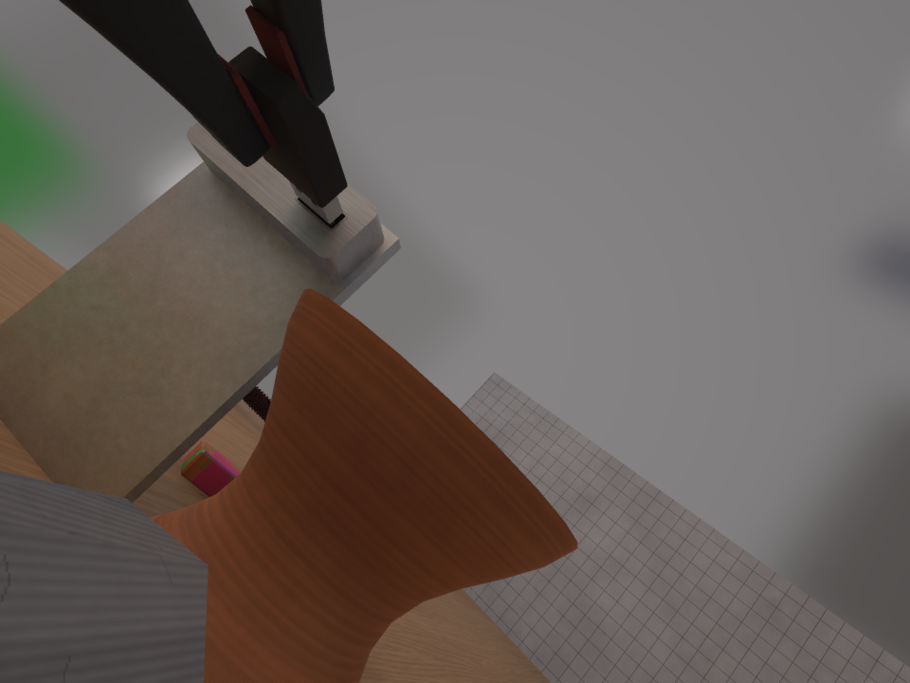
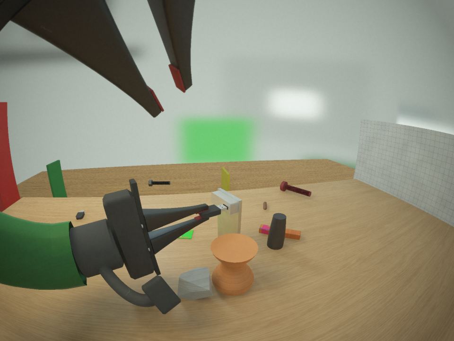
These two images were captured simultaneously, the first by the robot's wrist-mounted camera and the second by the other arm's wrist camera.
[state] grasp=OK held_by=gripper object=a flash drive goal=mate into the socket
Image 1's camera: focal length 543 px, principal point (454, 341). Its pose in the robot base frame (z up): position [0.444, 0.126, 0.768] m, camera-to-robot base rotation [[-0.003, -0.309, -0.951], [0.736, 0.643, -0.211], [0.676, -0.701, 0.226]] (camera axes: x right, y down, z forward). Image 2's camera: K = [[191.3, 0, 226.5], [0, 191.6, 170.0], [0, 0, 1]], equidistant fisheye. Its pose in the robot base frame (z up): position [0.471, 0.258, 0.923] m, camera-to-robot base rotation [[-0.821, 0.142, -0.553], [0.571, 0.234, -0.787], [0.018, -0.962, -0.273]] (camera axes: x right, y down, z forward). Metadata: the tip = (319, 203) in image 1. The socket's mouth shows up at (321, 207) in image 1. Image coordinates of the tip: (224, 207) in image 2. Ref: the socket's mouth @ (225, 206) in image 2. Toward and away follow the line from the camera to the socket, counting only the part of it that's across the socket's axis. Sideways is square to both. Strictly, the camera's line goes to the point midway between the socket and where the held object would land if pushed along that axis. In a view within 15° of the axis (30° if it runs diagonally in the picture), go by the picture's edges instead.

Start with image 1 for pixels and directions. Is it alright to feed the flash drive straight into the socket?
Yes. It's lined up and straight, so guide it straight in.
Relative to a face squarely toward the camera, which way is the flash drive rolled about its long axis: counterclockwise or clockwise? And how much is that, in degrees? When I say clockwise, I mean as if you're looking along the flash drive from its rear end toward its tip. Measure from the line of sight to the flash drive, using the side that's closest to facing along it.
23° counterclockwise
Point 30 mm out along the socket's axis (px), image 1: (283, 120)
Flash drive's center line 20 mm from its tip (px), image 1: (295, 149)
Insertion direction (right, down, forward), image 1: [0.00, 0.31, 0.95]
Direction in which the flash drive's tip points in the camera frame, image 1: [0.00, 0.31, 0.95]
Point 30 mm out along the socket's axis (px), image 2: (207, 212)
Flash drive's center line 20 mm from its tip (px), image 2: (212, 210)
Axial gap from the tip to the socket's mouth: 1.8 mm
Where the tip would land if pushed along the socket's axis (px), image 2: (225, 206)
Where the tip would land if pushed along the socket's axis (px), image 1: (321, 207)
